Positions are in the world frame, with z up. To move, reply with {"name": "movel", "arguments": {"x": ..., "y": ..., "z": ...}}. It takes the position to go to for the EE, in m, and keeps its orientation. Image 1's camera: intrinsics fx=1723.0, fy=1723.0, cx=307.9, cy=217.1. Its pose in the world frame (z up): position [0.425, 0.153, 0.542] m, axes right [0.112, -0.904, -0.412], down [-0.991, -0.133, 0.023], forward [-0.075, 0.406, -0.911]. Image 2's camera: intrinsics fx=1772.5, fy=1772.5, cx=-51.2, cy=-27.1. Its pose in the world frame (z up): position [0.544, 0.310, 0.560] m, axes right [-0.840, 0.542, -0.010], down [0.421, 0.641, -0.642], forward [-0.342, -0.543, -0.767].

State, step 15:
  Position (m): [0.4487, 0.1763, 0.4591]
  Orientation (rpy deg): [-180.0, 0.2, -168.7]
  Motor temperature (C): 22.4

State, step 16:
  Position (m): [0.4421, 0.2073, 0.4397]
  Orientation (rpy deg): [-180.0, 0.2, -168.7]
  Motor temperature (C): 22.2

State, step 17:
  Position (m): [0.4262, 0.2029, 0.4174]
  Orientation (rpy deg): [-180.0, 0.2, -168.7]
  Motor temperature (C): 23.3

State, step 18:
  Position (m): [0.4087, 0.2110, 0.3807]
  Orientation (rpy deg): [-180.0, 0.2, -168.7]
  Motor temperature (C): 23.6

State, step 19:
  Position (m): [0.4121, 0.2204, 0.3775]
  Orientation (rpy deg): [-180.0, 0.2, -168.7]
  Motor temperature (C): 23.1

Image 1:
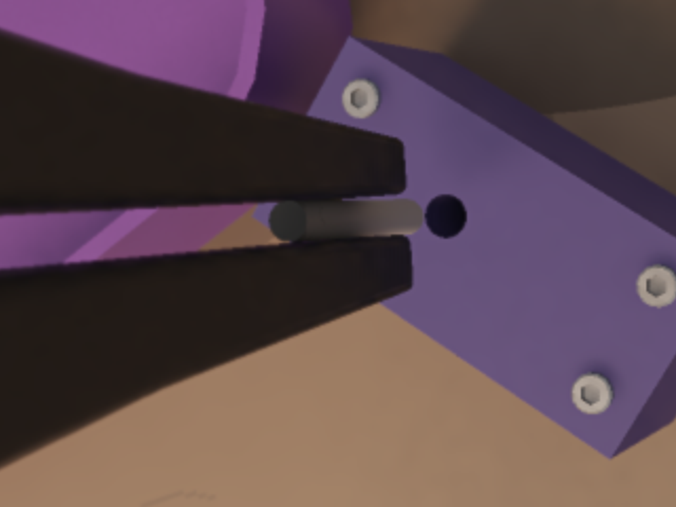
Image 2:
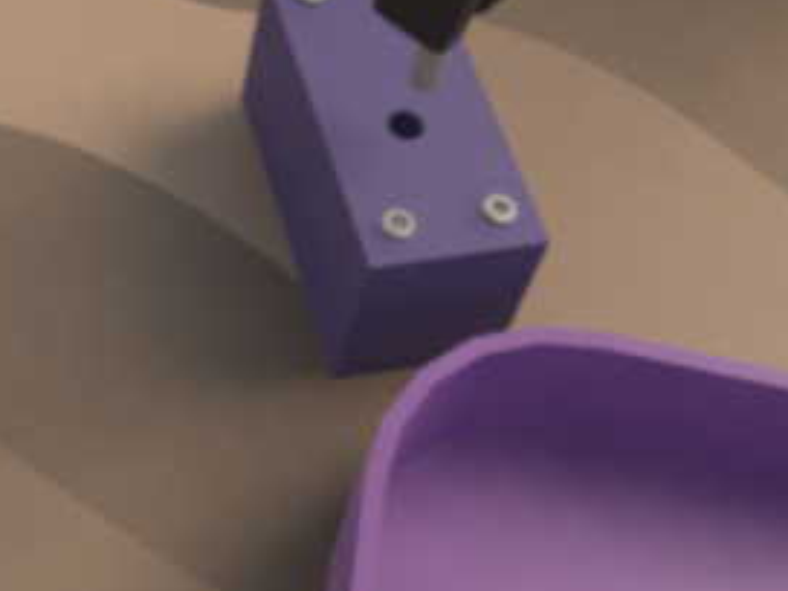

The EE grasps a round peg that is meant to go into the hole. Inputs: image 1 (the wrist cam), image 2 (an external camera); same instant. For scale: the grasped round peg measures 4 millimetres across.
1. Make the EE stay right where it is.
{"name": "movel", "arguments": {"x": 0.4121, "y": 0.2204, "z": 0.3775}}
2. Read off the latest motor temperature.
23.1 C
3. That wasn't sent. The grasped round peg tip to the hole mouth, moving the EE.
{"name": "movel", "arguments": {"x": 0.4120, "y": 0.2199, "z": 0.3661}}
